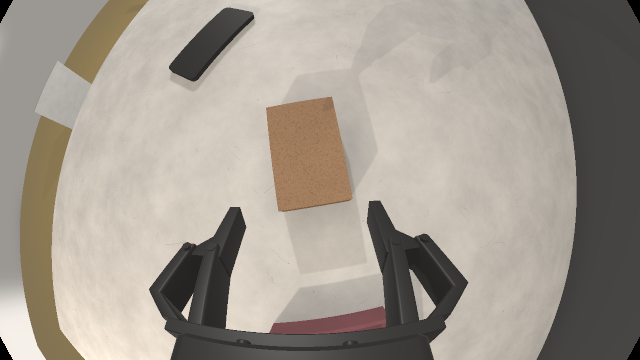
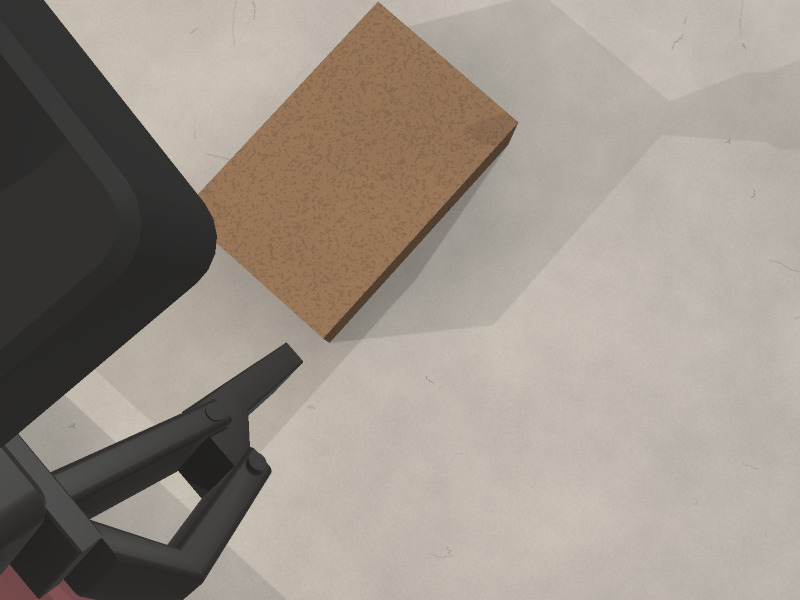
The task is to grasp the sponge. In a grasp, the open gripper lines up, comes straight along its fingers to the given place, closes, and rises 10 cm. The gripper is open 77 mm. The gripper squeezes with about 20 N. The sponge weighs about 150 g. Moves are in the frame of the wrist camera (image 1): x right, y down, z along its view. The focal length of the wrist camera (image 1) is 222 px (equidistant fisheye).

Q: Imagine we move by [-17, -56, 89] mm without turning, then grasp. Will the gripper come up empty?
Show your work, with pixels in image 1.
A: Open fingertips: [257, 148] and [332, 144]
Their height above the table: 6 mm
Way in: a finger hits the sponge at [336, 167].
Answer: Yes

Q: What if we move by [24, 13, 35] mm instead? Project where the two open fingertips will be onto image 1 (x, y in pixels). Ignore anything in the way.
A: [288, 227] and [387, 221]

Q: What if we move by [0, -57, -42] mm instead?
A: [215, 106] and [386, 94]

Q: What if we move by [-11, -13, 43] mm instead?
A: [248, 193] and [342, 188]

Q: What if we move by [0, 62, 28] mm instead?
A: [260, 287] and [357, 284]
